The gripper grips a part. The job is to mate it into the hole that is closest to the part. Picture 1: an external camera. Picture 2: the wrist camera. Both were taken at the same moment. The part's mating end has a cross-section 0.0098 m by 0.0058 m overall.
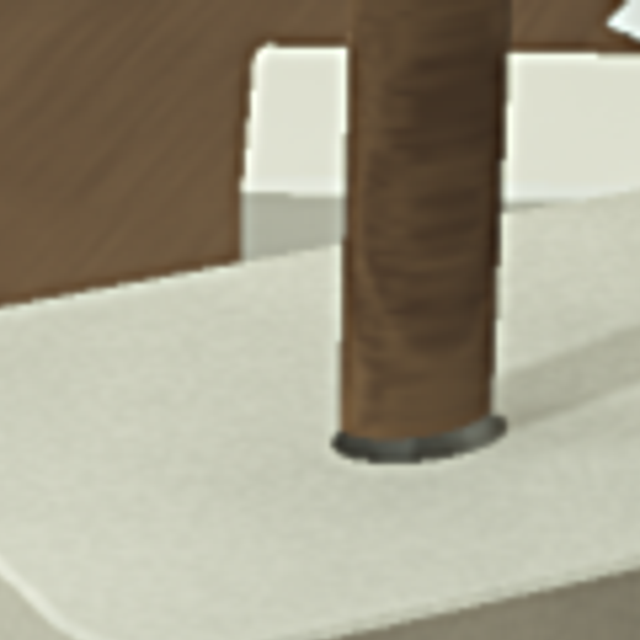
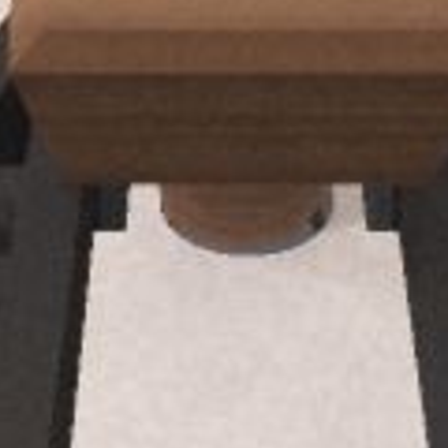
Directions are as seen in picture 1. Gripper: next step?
It's lined up and straight, so push it straight in.

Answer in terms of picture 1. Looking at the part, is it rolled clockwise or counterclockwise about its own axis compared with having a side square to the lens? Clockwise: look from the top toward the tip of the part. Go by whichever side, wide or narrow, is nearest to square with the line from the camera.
Counterclockwise
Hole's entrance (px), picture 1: [420, 434]
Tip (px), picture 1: [415, 415]
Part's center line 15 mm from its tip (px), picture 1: [425, 165]
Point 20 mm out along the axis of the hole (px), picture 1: [432, 99]
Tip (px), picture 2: [239, 201]
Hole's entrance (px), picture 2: [247, 200]
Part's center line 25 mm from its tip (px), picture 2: [242, 128]
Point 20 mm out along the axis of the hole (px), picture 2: [250, 145]
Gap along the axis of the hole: 1.4 mm
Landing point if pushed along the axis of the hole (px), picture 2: [239, 204]
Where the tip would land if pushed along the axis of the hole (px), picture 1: [414, 438]

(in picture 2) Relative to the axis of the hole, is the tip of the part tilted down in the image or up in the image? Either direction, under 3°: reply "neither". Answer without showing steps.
neither
